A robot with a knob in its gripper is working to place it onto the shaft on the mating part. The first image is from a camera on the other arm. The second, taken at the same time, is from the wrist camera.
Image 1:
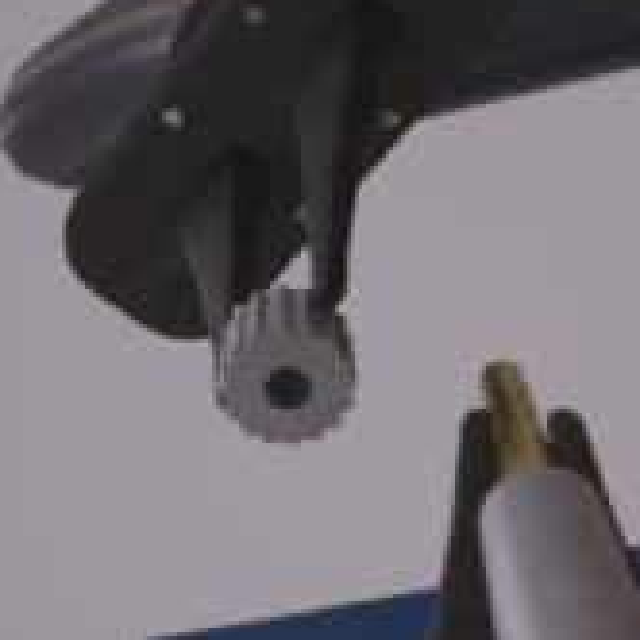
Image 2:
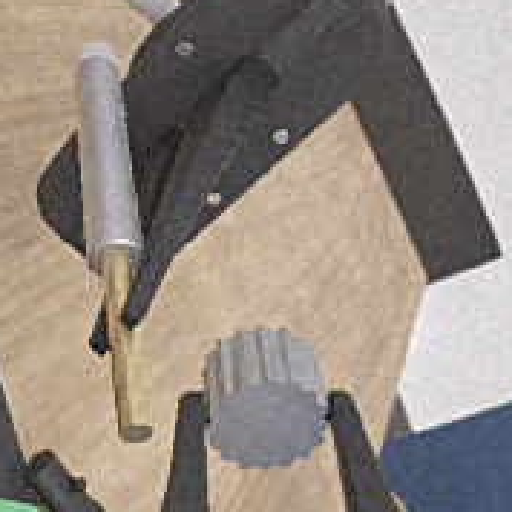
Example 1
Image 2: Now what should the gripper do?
Tilt the knob's tail end 5° right and 13° to the far side, pivoting on its leading end. Move the knob 0.0255 m left and 0.0203 m to the far side. Then slide it straight on.
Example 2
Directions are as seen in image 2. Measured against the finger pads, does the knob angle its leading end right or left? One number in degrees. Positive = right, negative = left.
0
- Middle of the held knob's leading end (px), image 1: (287, 388)
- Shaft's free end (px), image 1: (502, 383)
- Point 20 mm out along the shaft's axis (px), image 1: (491, 346)
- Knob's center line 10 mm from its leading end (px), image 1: (287, 356)
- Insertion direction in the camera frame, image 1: [0.00, 0.30, -0.95]
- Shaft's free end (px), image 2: (136, 433)
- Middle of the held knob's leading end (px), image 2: (260, 371)
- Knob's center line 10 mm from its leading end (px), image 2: (265, 409)
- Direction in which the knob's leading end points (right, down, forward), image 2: [-0.01, -0.65, 0.76]
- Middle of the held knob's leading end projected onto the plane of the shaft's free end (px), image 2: (256, 351)
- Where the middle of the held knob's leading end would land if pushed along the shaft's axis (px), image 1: (285, 398)
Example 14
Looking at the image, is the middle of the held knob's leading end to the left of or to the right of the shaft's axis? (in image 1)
Left
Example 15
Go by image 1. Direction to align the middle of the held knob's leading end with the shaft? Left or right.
Right
